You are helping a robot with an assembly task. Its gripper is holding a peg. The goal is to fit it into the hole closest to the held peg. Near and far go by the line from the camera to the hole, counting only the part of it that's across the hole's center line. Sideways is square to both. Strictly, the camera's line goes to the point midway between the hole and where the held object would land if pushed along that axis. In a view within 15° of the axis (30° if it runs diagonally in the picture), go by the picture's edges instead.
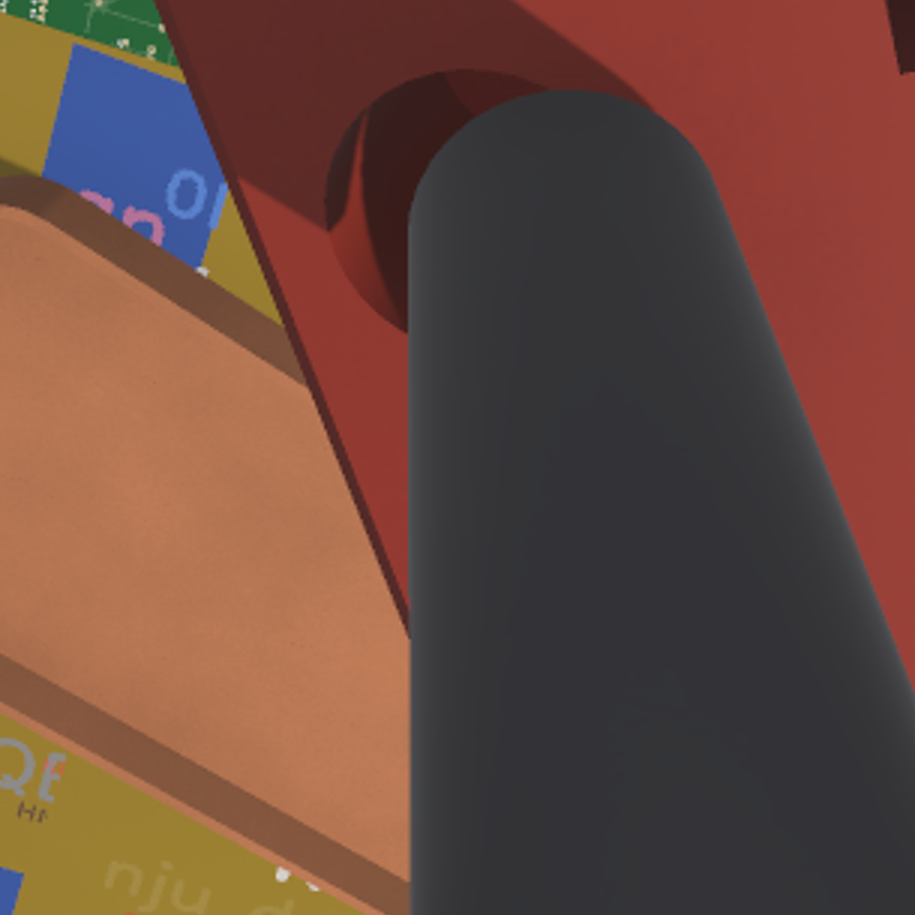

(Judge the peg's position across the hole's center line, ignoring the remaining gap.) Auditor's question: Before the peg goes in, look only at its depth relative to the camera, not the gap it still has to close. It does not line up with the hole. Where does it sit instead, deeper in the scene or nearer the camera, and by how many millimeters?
Nearer the camera, 2 mm

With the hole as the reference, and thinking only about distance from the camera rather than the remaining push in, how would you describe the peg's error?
Closer to the camera than the target

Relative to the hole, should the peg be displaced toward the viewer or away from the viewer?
Away from the viewer

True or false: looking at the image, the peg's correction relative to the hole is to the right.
False

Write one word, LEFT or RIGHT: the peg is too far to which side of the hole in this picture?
RIGHT

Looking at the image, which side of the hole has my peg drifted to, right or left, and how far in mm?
Right, 6 mm

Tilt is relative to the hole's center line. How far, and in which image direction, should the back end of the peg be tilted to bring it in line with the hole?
10° to the left

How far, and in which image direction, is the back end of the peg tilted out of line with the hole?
10° to the right

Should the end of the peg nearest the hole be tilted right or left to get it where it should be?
right
